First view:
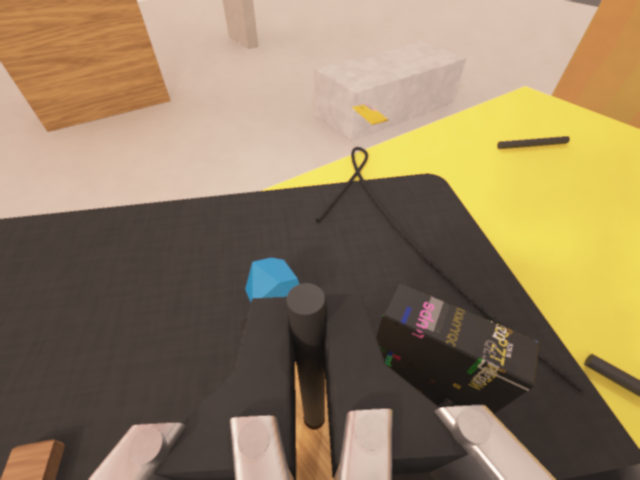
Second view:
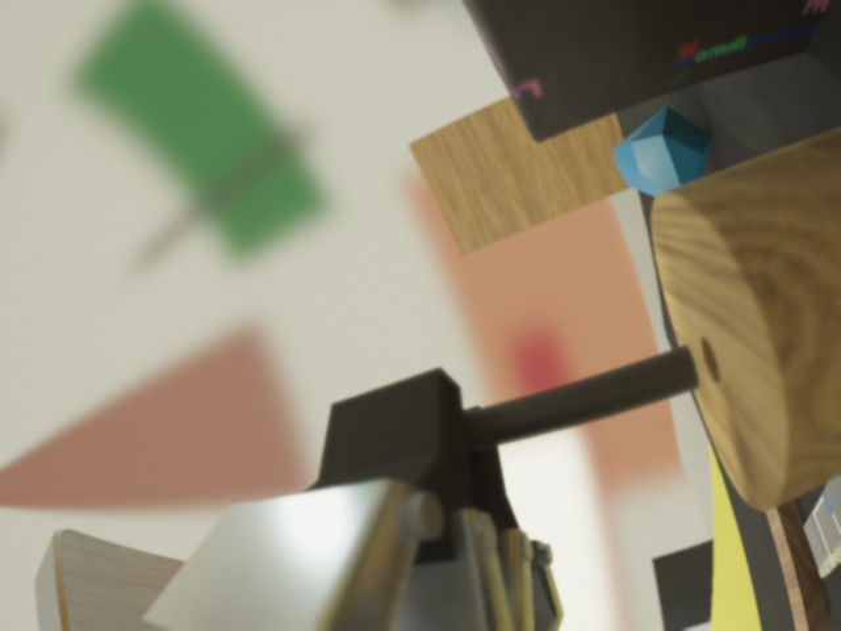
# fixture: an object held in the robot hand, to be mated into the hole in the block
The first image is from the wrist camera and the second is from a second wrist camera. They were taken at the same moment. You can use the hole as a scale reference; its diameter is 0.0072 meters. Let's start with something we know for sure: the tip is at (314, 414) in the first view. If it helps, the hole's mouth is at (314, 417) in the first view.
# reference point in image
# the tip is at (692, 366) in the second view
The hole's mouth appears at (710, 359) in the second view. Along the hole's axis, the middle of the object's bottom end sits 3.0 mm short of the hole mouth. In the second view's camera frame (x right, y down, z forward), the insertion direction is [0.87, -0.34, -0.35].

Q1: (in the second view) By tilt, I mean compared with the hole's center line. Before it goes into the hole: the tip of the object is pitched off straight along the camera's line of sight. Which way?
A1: Toward the lens

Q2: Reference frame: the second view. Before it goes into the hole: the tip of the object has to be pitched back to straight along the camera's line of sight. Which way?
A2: Away from the lens

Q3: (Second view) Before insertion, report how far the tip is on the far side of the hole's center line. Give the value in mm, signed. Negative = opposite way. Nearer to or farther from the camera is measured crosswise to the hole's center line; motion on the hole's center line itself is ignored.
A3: 0.0

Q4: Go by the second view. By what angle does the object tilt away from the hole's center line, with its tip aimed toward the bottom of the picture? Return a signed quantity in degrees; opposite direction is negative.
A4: 2
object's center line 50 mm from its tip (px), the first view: (308, 335)
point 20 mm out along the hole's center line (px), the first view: (313, 397)
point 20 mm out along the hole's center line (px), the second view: (585, 405)
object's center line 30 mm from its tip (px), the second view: (504, 423)
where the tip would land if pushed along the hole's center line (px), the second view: (710, 359)
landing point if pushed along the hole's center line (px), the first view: (314, 417)
